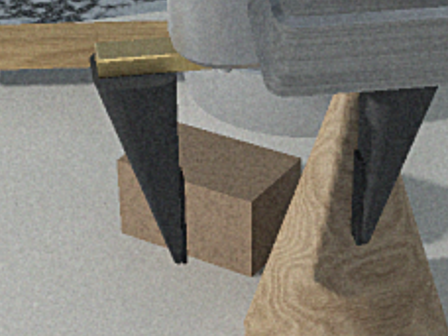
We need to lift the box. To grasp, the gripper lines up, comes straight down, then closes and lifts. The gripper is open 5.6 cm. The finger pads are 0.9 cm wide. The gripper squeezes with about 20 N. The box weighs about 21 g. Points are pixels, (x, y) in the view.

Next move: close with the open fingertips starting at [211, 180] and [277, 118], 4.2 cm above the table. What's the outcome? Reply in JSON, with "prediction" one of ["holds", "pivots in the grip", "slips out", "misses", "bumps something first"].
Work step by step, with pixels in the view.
Way in: clear.
Between the pads: nothing. They close 0.8 cm short of it.
Answer: {"prediction": "misses"}
